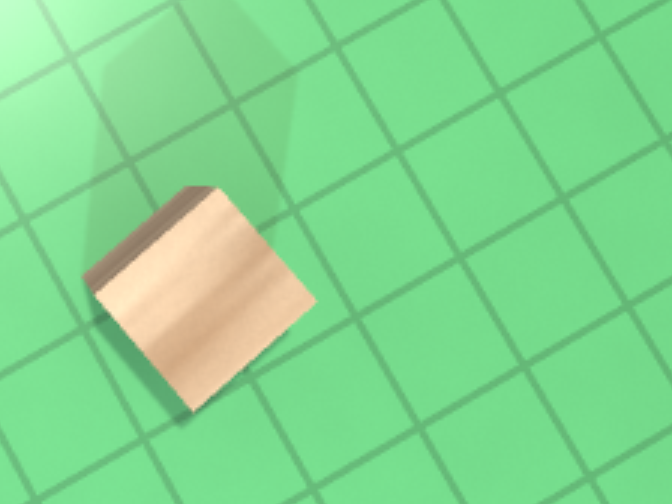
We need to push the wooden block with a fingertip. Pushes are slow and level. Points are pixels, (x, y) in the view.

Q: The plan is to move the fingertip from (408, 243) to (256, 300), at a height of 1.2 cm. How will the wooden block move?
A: It slides, and turns clockwise by about 20° (seen from above).
